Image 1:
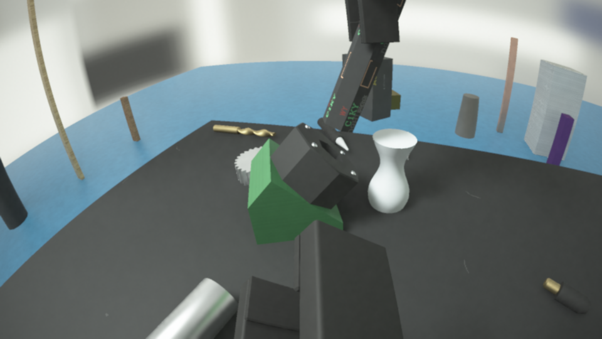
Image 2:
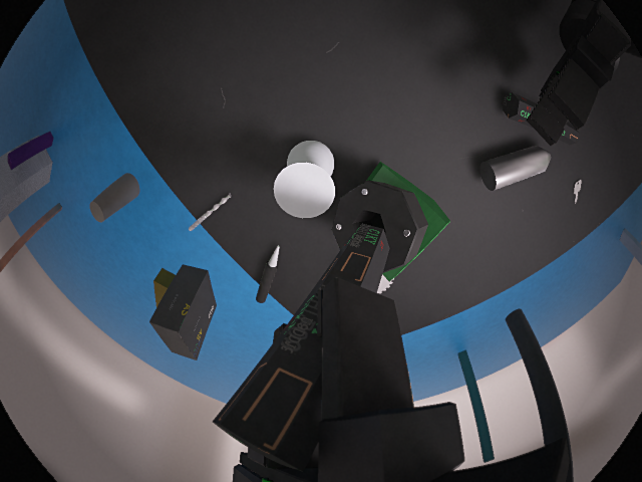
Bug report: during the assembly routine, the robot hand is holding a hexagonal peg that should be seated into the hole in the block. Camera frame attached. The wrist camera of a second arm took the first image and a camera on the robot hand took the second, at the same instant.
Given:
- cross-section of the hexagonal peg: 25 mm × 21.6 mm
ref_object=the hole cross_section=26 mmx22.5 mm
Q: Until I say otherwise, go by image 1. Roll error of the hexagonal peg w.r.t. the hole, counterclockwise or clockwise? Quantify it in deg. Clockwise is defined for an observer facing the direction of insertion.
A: clockwise, 4°

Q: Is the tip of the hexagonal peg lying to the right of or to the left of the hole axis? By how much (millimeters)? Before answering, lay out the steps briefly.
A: Tip at (337, 125), hole at (331, 151)
Gap along the axis ≈ 18.9 mm
Pushed straight in, it lands at (320, 144)
Its miss has a component of 12.5 px left
Scale that way ≈ 1.32 px/mm
Offset = 12.5 / 1.32 = 9.5 mm
Answer: left, 9.5 mm

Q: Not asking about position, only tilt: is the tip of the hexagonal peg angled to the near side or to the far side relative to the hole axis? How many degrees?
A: far side, 8°

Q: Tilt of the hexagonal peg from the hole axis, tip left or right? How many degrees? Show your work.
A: Tip at (337, 125)
50 mm back along its center line: (363, 61)
If it were straight, that would be at (382, 74)
The difference has a component of 22.9 px left
At about 1.43 px/mm, that's 22.9 / 1.43 = 16.0 mm
Its rear end leans asin(16.0 / 50) = 19° that way, so its tip points right
Answer: right, 19°

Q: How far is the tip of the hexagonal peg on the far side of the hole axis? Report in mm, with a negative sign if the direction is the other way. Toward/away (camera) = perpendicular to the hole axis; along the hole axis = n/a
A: -6.7
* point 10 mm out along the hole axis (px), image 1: (339, 141)
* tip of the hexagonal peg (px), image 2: (369, 242)
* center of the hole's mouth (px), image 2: (368, 227)
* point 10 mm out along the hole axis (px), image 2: (361, 229)
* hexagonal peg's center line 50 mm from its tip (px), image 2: (343, 294)
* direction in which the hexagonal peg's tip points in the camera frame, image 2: [0.37, -0.38, 0.85]
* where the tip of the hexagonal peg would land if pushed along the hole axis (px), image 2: (381, 238)

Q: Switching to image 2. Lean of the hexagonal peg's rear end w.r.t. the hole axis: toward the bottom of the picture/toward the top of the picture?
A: down

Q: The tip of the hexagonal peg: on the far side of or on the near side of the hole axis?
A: near side
